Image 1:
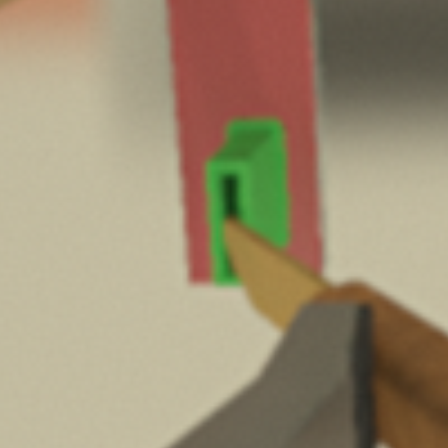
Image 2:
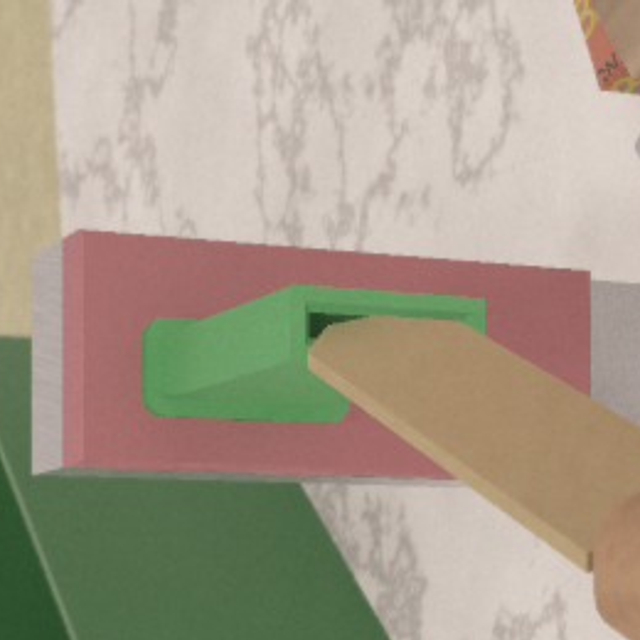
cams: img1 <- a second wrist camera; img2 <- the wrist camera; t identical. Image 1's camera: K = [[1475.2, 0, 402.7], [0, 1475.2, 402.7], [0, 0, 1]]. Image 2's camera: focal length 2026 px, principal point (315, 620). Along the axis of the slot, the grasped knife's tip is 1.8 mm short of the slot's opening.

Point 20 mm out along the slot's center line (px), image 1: (215, 249)
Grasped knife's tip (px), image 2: (353, 324)
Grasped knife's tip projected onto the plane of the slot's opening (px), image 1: (233, 252)
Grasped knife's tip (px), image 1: (232, 254)
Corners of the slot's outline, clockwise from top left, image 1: (220, 176), (235, 175), (242, 272), (227, 272)
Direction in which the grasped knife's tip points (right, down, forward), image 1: [-0.36, -0.28, 0.89]
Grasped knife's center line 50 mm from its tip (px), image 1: (316, 318)
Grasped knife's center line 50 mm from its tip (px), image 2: (591, 480)
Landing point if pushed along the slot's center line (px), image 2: (345, 326)
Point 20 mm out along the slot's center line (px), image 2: (480, 301)
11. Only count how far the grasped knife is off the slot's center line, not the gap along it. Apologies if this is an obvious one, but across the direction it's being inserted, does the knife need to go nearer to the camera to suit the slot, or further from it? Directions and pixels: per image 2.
further
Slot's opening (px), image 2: (389, 329)
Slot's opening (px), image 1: (231, 224)
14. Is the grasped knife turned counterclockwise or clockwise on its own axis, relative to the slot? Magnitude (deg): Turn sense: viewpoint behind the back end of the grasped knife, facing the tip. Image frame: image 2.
Counterclockwise, 14 degrees
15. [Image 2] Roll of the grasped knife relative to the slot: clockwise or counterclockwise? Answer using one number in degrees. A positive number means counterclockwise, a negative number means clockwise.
14
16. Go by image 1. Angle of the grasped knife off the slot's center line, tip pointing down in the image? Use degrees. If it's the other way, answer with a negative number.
1
